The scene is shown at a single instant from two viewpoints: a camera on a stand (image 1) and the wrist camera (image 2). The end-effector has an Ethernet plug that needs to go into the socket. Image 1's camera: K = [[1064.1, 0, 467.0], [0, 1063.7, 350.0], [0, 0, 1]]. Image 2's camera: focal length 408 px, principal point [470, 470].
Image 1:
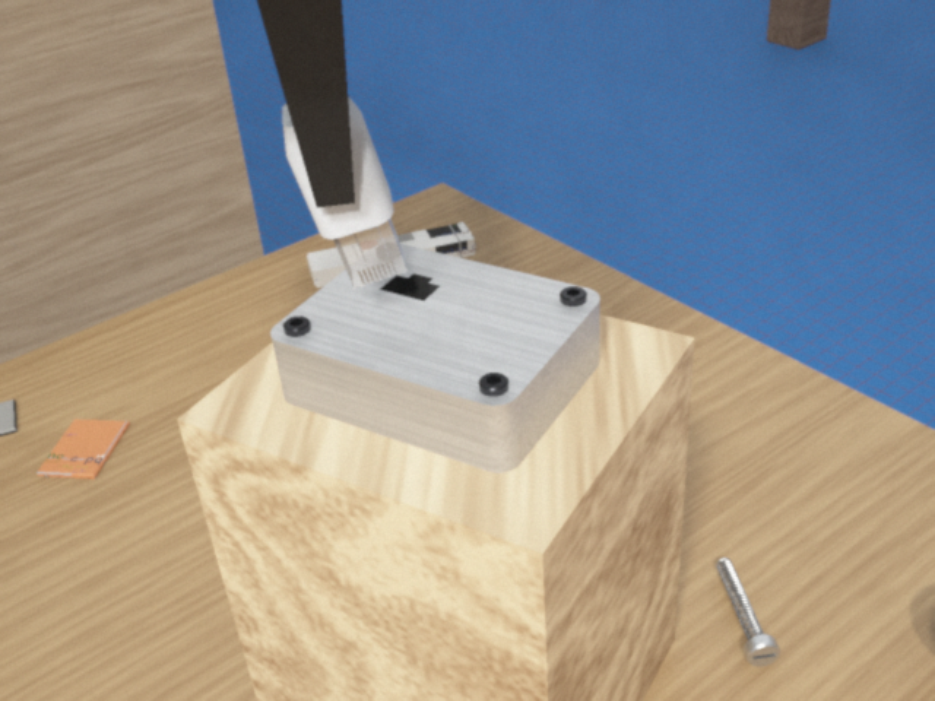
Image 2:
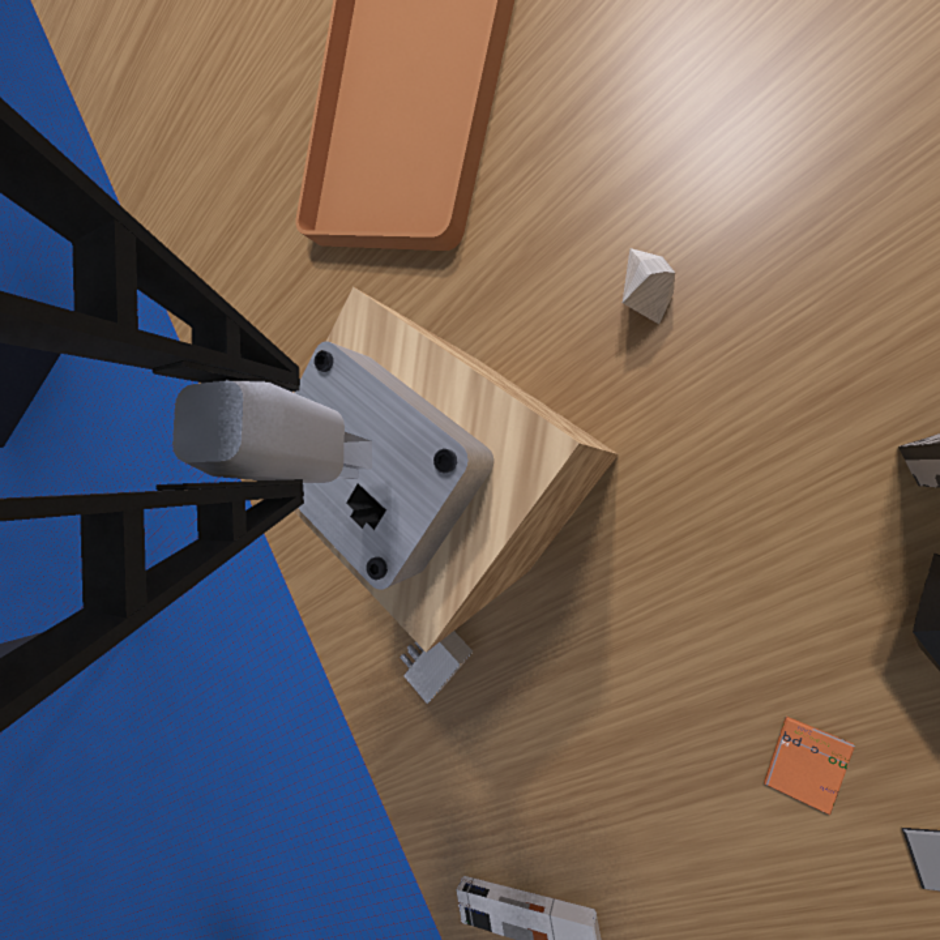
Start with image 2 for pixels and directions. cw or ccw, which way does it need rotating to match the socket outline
cw
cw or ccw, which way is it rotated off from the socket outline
ccw
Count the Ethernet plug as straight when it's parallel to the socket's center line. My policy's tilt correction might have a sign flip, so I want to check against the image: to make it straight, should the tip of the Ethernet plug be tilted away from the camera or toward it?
The tip should be tilted toward the camera.
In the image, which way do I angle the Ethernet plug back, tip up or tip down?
Tip up
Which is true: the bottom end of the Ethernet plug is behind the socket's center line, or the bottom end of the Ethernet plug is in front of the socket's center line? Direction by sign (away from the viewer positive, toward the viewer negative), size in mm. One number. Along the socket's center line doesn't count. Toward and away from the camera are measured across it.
-6.6
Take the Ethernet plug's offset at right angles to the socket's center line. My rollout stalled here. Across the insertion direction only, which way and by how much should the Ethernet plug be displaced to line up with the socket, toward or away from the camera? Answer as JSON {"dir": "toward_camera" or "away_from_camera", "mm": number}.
{"dir": "away_from_camera", "mm": 6.6}
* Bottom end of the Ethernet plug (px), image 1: [379, 271]
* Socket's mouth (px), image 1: [409, 287]
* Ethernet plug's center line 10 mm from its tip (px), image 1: [364, 233]
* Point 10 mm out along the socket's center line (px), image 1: [405, 249]
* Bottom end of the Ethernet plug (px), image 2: [350, 456]
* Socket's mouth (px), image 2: [365, 506]
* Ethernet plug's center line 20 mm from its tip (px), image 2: [295, 442]
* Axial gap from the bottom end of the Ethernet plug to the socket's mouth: 12.7 mm
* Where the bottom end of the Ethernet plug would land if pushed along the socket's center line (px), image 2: [383, 457]
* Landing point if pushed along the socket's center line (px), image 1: [386, 322]
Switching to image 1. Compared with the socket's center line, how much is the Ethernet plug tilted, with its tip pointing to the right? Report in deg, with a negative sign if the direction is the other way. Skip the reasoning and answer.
+12
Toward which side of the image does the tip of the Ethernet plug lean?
Right
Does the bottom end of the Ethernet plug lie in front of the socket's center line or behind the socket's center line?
In front
